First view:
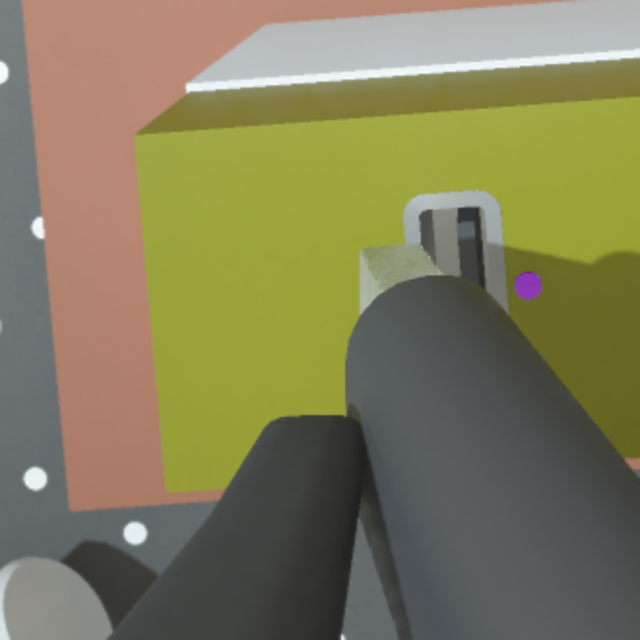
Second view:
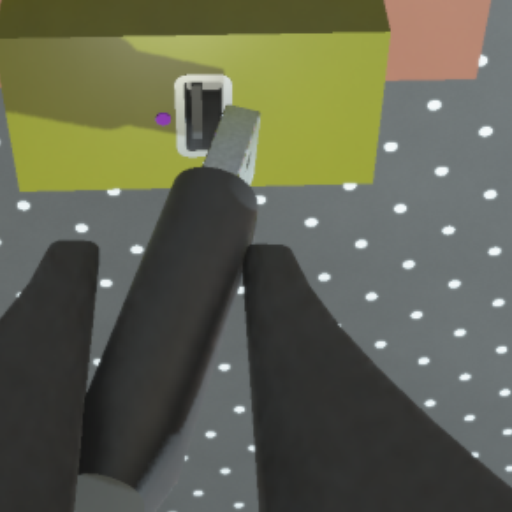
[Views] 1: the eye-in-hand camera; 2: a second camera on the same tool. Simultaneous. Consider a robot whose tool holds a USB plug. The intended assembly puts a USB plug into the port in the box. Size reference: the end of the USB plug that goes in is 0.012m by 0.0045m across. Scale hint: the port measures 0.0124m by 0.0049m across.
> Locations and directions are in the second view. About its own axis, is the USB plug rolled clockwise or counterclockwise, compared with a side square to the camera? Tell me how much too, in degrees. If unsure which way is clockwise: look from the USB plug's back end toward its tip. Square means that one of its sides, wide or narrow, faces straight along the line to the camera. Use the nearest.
counterclockwise, 10°
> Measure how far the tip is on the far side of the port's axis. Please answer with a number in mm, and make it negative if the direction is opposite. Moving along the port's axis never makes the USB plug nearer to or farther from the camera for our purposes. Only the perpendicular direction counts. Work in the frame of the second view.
-1
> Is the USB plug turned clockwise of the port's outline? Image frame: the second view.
Yes.
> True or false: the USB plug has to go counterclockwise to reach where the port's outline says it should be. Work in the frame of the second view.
True.
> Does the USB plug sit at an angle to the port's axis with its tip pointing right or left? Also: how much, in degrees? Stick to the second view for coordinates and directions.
right, 16°
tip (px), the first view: (391, 328)
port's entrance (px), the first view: (457, 289)
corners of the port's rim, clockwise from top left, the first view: (418, 210), (484, 205), (497, 368), (431, 373)
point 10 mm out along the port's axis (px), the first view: (452, 344)
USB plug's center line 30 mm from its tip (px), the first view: (512, 559)
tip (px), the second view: (240, 140)
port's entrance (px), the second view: (203, 116)
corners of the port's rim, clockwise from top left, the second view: (183, 81), (222, 81), (223, 150), (186, 150)
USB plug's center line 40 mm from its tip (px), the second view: (139, 419)
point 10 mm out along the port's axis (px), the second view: (204, 173)
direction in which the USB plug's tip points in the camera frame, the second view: [0.24, -0.61, 0.76]
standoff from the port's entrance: 5 mm
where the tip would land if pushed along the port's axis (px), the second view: (239, 112)
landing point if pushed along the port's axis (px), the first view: (397, 301)
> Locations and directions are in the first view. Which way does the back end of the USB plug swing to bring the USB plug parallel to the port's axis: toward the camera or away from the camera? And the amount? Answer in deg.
away, 4°
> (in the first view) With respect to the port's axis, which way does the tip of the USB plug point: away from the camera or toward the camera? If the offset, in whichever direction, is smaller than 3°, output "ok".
away
